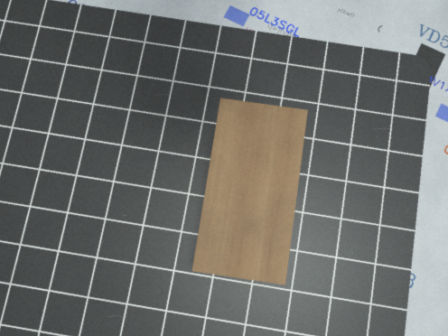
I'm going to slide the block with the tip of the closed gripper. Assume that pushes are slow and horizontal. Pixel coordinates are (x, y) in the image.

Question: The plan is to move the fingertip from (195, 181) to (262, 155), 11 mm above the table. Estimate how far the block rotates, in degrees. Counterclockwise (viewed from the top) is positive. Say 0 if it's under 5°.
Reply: -35
